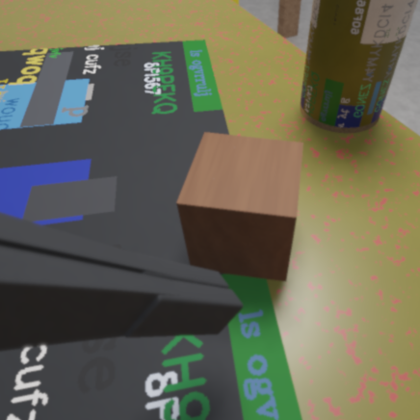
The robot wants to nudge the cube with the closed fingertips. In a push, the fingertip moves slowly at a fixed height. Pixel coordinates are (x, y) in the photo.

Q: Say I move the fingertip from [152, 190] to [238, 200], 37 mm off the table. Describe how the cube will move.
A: It slides, and turns counterclockwise by about 30° (seen from above).
